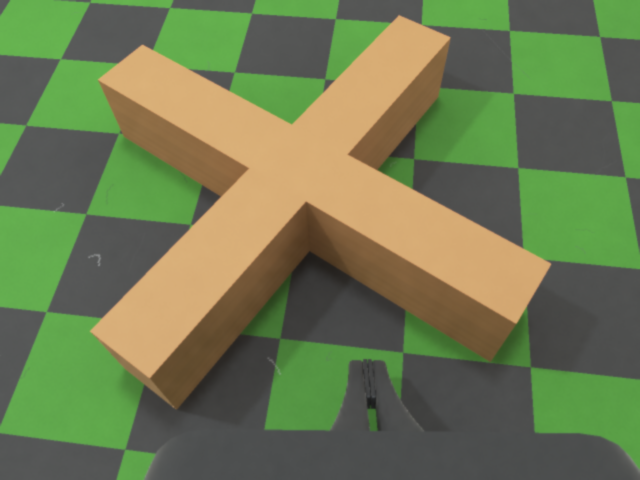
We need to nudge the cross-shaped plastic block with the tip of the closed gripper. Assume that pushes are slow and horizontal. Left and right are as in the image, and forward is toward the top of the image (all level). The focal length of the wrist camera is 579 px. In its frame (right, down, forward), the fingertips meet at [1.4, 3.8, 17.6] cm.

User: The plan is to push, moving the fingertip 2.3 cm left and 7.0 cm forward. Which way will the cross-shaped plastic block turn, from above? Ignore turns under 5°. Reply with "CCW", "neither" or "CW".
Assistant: neither
